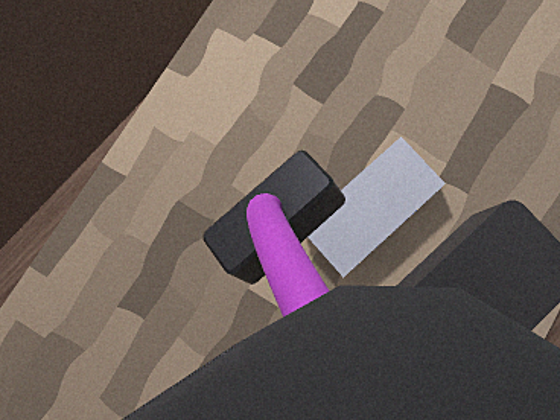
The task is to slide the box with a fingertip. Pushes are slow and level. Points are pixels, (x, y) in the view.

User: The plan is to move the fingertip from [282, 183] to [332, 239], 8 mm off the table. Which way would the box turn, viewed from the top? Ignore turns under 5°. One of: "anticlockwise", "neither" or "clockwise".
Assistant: anticlockwise
